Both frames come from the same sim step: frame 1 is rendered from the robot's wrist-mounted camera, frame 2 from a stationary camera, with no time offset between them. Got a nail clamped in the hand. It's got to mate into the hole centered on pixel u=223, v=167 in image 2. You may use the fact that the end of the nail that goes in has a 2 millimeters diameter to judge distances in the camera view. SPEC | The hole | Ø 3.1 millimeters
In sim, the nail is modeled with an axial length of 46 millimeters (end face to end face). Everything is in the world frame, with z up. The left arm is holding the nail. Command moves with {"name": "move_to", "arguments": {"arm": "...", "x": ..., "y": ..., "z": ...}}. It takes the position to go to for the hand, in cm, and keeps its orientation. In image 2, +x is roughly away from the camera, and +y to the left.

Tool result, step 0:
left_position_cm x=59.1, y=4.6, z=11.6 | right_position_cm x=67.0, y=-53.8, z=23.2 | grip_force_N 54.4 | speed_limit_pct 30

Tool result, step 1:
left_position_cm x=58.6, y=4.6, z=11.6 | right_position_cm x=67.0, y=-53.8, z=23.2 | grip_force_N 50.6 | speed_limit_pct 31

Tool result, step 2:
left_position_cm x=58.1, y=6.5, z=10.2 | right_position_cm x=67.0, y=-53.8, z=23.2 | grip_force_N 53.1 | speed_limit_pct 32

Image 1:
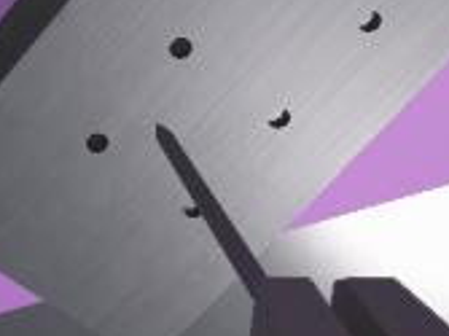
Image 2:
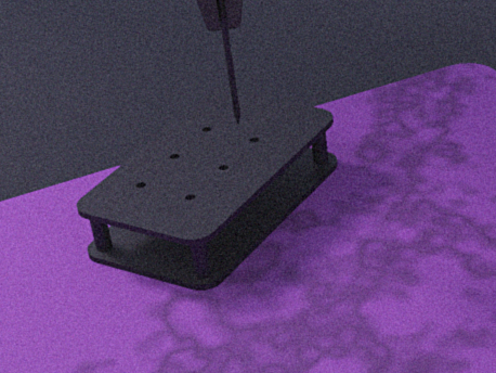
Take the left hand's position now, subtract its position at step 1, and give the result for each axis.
x=-0.5, y=1.9, z=-1.4
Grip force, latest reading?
53.1 N
